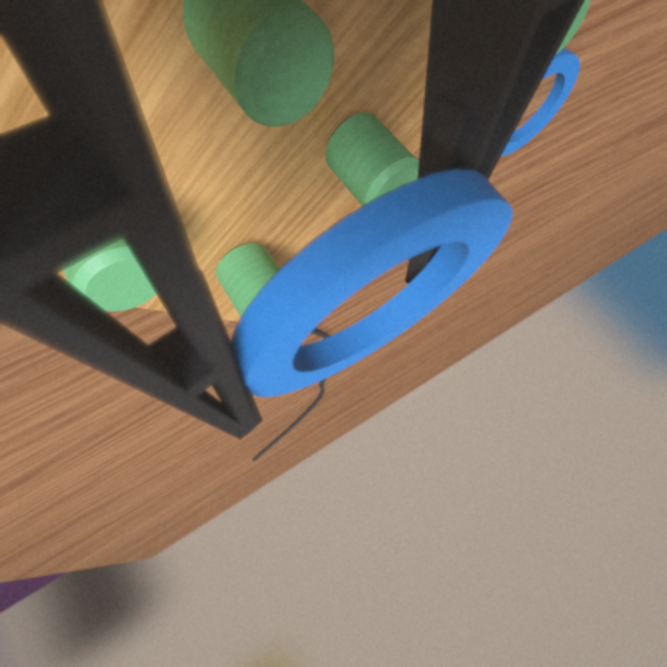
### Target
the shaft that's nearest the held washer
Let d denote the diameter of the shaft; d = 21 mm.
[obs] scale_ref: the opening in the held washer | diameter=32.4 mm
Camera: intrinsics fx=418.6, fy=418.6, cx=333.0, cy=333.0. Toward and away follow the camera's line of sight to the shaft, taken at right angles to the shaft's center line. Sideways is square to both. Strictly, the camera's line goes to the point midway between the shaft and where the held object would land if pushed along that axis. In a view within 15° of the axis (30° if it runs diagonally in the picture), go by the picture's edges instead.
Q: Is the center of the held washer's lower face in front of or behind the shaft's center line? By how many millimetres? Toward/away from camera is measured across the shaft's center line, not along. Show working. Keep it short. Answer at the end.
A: Leading end at (363, 287), shaft at (292, 79)
Gap along the axis ≈ 40.1 mm
Pushed straight on, it lands at (247, 136)
Its miss has a component of 7.1 px away from the viewer
Scale that way ≈ 4.36 px/mm
Offset = 7.1 / 4.36 = 1.6 mm
=> behind, 1.6 mm
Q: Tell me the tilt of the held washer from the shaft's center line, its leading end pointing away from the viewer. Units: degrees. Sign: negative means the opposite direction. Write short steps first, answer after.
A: If it were straight, the held washer would be seen about 67° from end-on
It's seen about 72° from end-on
Its rear end leans 72 - 67 = 5° away from the viewer, so its leading end points toward the viewer
=> -5
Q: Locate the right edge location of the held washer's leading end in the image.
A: (488, 190)
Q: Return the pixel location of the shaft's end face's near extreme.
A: (268, 44)
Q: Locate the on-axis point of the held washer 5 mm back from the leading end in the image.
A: (380, 312)
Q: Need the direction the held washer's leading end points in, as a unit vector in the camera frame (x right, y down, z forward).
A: [-0.53, -0.80, 0.27]
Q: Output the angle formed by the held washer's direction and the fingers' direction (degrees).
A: 104 degrees
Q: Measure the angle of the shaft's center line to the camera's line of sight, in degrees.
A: 42 degrees
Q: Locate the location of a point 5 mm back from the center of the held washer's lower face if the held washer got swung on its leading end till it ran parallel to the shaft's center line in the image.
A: (380, 311)
